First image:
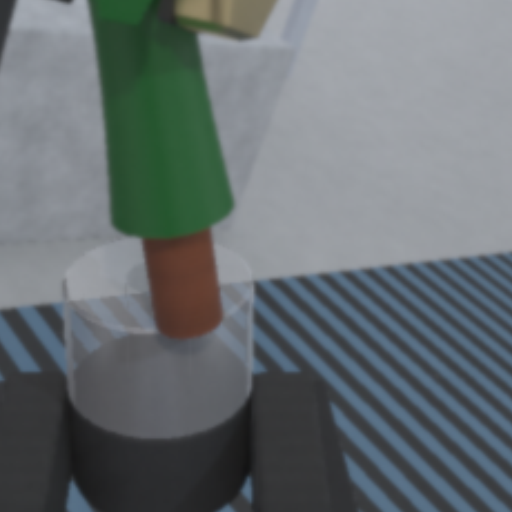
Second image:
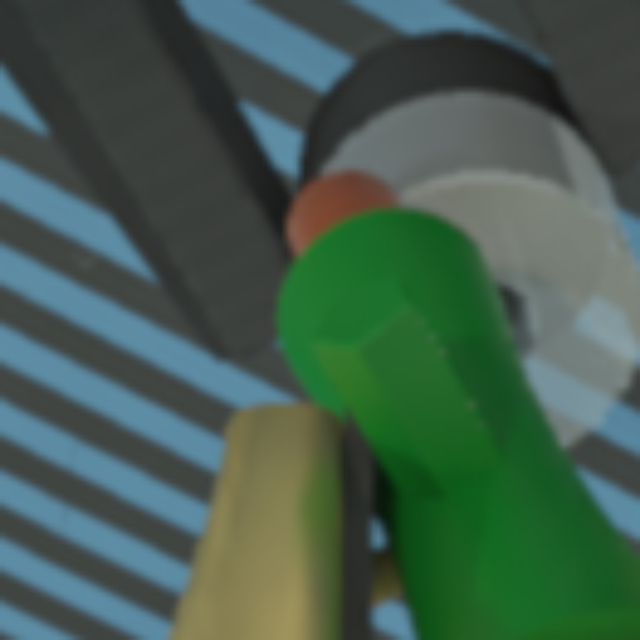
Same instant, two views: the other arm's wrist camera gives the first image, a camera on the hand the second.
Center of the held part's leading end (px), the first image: [189, 321]
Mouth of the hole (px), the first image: [158, 277]
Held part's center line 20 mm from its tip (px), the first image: [158, 120]
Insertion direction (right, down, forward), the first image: [0.00, 0.93, 0.36]
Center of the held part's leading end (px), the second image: [345, 222]
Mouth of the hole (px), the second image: [479, 332]
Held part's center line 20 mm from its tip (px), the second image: [424, 388]
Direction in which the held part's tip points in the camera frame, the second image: [-0.20, -0.55, 0.81]
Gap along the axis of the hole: 1.4 mm
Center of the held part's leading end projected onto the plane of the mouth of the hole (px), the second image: [343, 211]
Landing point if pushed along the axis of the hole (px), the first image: [189, 334]
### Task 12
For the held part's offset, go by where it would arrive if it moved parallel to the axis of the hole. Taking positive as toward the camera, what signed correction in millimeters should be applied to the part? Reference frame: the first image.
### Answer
-10.6 mm
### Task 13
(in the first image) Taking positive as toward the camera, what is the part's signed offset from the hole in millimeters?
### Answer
+10.6 mm
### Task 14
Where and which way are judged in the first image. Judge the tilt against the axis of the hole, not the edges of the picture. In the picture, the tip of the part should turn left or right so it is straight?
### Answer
left
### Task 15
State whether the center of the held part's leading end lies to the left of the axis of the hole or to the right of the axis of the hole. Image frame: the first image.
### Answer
Right
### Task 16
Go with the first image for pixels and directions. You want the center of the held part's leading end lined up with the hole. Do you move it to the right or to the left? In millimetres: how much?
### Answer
Left, 3.0 mm
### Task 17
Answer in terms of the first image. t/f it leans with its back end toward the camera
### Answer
false
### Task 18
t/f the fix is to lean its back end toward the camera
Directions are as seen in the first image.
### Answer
true
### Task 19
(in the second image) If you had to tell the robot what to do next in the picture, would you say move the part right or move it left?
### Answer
I'd say move it right.
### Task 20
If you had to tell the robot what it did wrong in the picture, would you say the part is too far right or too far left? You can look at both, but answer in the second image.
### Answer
I'd say it's too far left.
